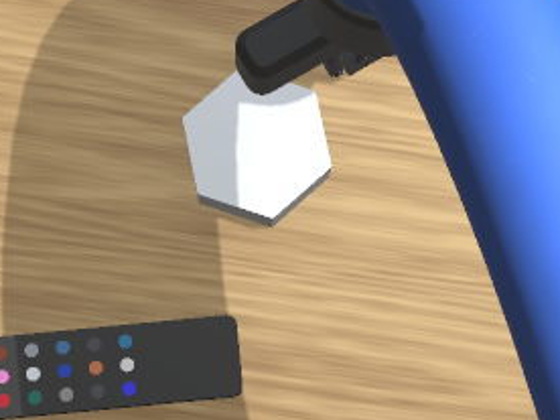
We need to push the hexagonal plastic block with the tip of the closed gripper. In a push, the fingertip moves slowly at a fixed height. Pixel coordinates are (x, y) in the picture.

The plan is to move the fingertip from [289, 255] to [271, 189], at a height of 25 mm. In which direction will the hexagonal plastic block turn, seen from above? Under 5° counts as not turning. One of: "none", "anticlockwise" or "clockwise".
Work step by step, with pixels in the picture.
In the picture, it goes mostly up.
The center of mass is at [256, 147].
The push's line passes through the center of mass.
Pushing up, through the center of mass, slides it with almost no turn.
Answer: none
